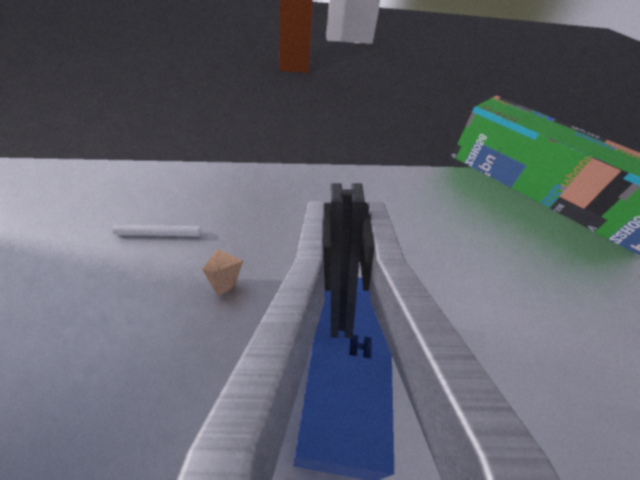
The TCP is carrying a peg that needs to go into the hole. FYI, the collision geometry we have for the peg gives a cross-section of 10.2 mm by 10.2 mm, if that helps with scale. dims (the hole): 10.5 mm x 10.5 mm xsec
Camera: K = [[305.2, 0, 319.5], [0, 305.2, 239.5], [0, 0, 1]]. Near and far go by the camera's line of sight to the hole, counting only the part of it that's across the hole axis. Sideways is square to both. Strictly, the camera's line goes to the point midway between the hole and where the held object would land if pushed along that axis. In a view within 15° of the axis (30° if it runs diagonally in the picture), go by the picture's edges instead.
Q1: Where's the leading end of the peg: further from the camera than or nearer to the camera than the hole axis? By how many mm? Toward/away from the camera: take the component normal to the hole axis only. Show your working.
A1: Leading end at (341, 328), hole at (360, 346)
Gap along the axis ≈ 6.3 mm
Pushed straight in, it lands at (339, 334)
Its miss has a component of 1.5 px further from the camera
Scale that way ≈ 1.95 px/mm
Offset = 1.5 / 1.95 = 0.8 mm
So: further, 0.8 mm

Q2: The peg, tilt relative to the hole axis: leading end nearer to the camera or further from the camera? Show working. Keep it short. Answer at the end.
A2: Leading end at (341, 328)
50 mm back along its center line: (344, 249)
If it were straight, that would be at (361, 263)
The difference has a component of 8.5 px further from the camera
At about 2.18 px/mm, that's 8.5 / 2.18 = 3.9 mm
Its upper end leans asin(3.9 / 50) = 4° that way, so its leading end points nearer to the camera
So: nearer

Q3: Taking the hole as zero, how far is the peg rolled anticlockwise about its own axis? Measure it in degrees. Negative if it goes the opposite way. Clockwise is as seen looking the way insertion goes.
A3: 6

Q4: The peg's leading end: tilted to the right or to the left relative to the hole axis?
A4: right

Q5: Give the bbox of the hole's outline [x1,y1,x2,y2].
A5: [349, 334, 371, 358]

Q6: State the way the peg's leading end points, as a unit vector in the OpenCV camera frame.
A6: [0.02, 0.76, 0.65]

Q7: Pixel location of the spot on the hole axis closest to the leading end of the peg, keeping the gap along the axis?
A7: (363, 340)
